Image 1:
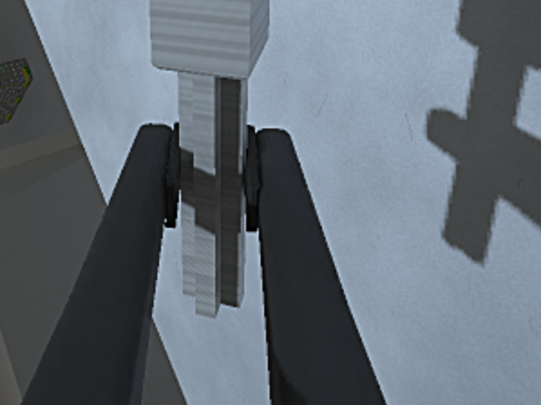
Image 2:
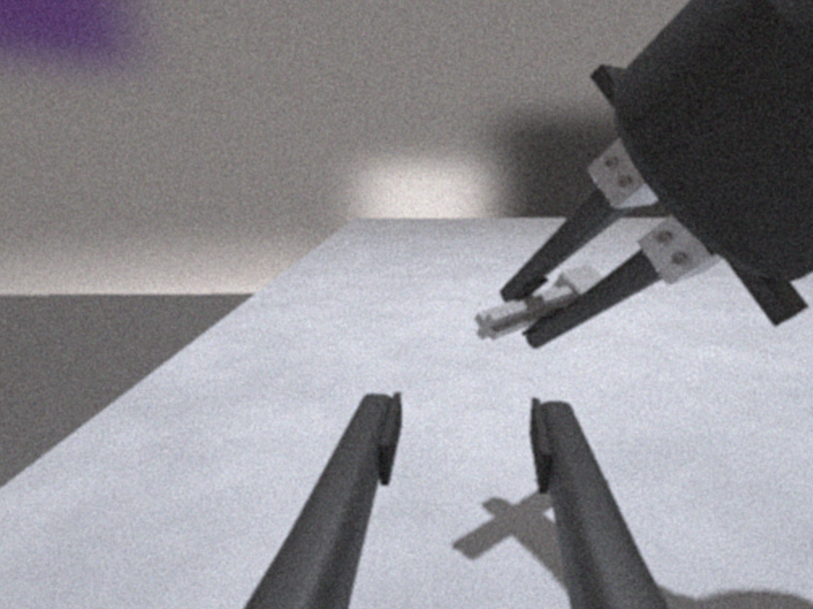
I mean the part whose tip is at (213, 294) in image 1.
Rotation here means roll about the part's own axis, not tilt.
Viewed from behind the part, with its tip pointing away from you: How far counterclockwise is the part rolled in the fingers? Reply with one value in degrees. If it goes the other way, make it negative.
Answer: -15
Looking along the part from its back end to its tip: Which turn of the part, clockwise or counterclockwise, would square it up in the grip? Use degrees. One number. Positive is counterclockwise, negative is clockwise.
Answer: 15
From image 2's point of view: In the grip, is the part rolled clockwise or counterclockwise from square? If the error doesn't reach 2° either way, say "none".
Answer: counterclockwise
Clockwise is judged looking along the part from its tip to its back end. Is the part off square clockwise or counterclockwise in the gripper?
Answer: counterclockwise
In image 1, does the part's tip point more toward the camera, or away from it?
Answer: away
